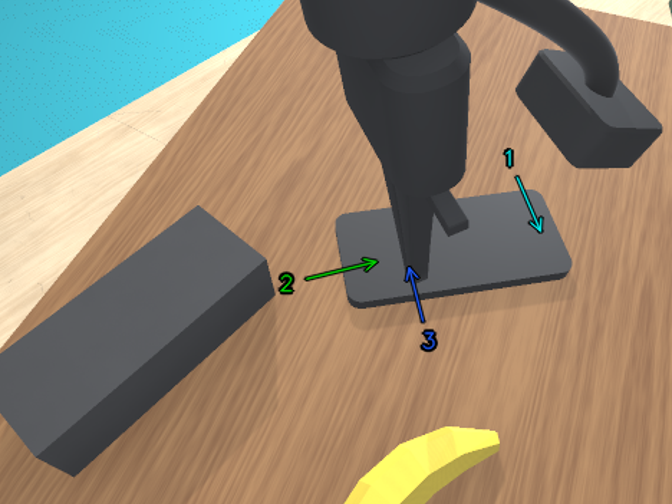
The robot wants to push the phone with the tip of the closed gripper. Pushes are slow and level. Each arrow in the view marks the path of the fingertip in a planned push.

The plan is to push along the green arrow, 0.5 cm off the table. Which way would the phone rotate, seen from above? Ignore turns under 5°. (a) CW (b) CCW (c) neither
c
